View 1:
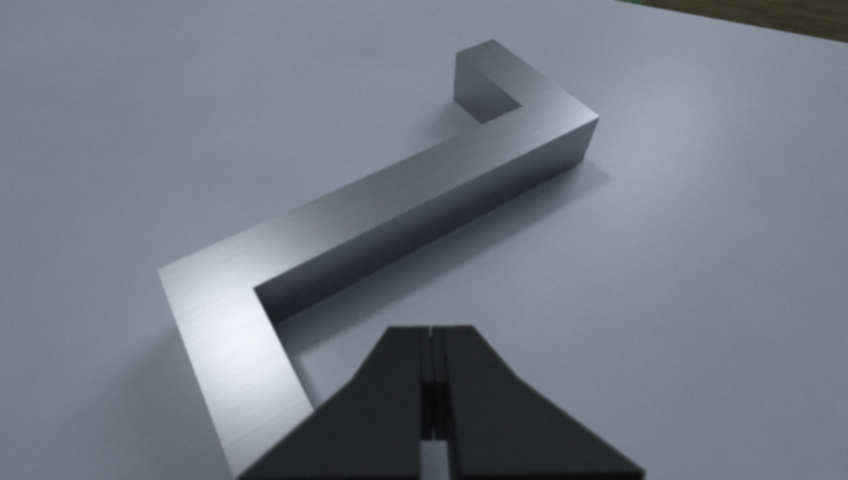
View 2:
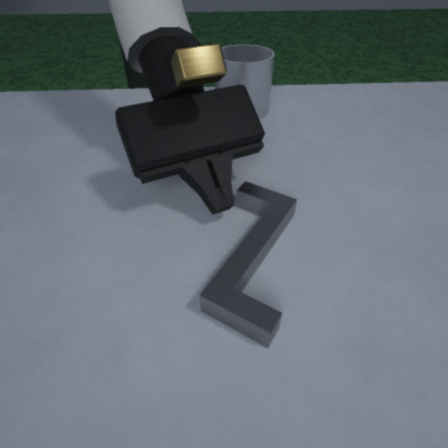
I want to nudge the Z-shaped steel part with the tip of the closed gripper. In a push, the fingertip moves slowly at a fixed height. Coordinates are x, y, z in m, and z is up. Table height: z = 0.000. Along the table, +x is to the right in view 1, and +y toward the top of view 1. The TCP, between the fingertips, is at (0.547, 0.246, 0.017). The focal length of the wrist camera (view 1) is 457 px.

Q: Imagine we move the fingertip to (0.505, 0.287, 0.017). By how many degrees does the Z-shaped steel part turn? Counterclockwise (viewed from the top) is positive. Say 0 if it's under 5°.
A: -17

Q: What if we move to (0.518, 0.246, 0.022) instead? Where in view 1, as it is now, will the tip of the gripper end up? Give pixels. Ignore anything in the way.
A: (300, 342)
